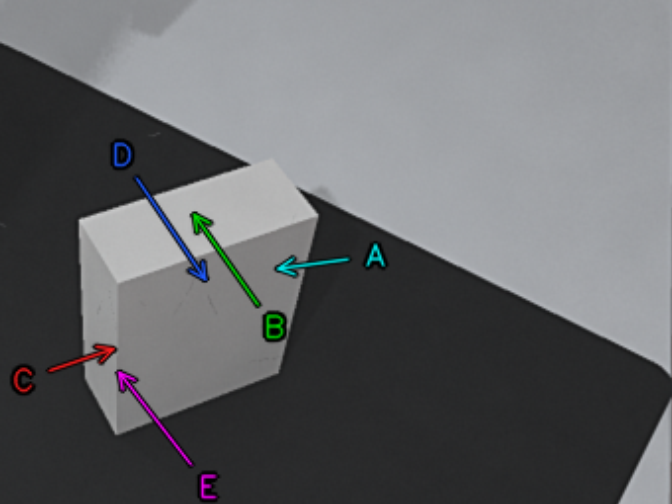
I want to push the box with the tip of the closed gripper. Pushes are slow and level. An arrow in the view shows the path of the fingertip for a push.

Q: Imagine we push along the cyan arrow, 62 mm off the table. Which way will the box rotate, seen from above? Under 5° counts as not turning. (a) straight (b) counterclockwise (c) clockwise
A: a
